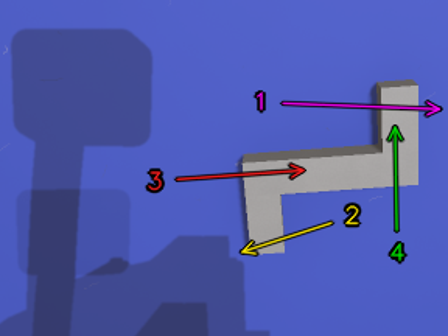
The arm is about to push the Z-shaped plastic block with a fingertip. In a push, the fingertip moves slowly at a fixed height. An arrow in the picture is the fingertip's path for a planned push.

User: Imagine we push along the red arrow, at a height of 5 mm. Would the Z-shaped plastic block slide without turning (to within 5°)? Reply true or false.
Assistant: true

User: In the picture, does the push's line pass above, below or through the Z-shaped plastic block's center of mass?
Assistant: Through it

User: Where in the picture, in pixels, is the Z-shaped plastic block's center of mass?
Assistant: [329, 168]

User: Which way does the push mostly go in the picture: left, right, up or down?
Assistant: right

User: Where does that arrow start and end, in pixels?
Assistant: From [176, 179] to [303, 170]
